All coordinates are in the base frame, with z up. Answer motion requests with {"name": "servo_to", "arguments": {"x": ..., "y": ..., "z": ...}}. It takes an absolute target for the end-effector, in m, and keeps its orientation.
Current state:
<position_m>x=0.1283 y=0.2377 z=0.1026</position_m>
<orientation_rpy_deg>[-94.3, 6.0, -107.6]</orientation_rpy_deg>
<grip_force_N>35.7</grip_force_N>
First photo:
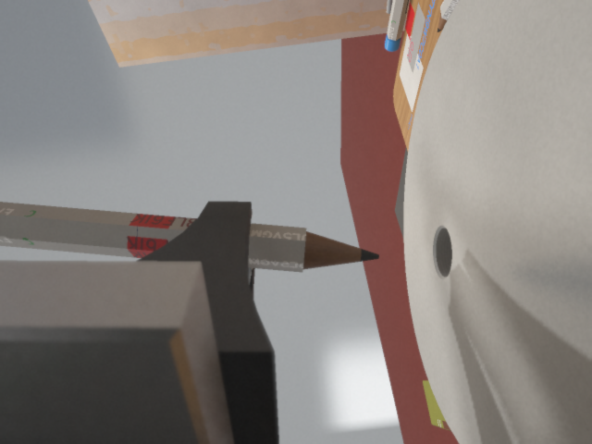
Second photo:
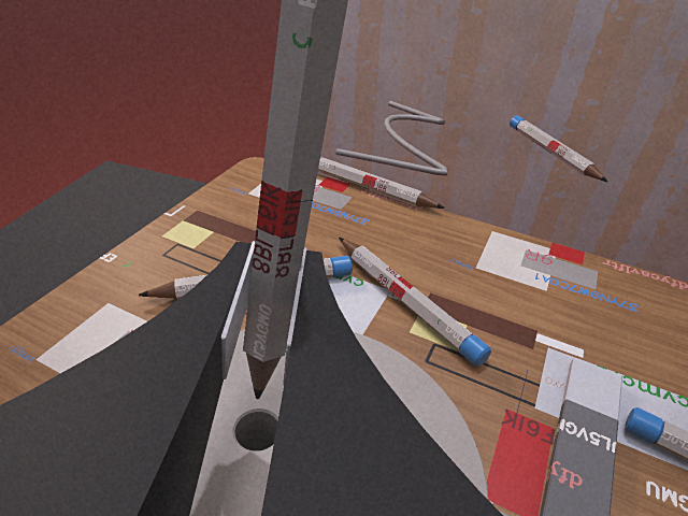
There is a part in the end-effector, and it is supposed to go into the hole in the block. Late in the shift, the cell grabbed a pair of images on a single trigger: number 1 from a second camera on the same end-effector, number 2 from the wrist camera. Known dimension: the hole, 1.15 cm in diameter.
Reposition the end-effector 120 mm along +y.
{"name": "servo_to", "arguments": {"x": 0.1283, "y": 0.3577, "z": 0.1026}}

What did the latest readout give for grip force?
35.7 N
